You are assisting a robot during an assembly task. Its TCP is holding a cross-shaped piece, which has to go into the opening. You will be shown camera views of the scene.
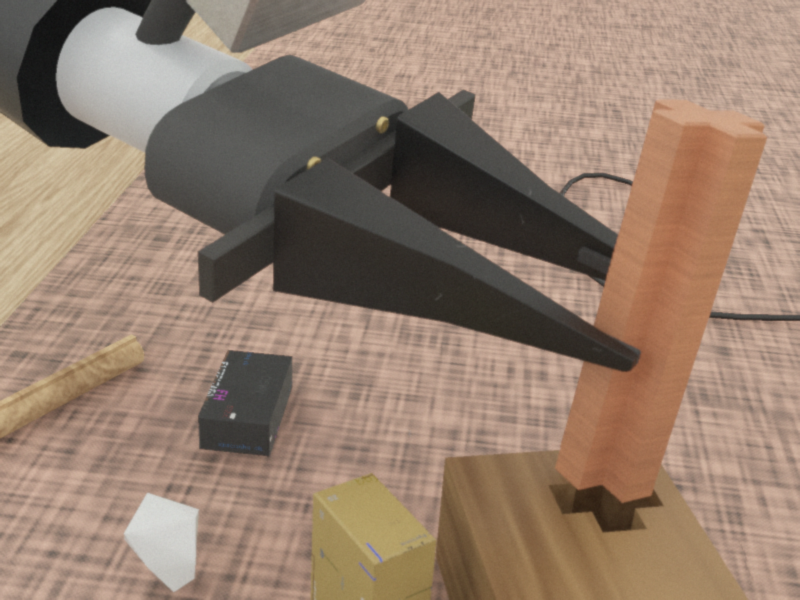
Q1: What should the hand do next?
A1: Swing the cross-shaped piece's tail end 5° to the left and 5° nearer to the camera, pivoting on its bottom. Roll it 19° clockwise, as seen from its tail end. Shift the cross-shaped piece 1.8 mm to the right and 3.6 mm nearer to the camera. Then push it straight in.
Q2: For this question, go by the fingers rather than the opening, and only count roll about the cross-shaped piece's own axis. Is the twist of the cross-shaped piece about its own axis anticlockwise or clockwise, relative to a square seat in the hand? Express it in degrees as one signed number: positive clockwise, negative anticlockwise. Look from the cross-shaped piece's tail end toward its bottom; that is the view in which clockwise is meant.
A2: 25
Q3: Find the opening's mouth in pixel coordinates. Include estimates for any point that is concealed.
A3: (605, 495)
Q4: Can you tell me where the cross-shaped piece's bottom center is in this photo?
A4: (603, 472)
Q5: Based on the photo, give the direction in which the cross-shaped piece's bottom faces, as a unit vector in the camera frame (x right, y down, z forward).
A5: [-0.17, 0.89, 0.42]
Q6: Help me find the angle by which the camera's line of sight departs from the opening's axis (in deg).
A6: 53
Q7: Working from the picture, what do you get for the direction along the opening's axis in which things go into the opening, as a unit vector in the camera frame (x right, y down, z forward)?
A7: [-0.06, 0.88, 0.48]
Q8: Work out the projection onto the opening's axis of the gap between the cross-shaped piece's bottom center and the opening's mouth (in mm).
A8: 5.3
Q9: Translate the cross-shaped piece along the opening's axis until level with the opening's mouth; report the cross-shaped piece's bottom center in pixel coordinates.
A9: (601, 486)
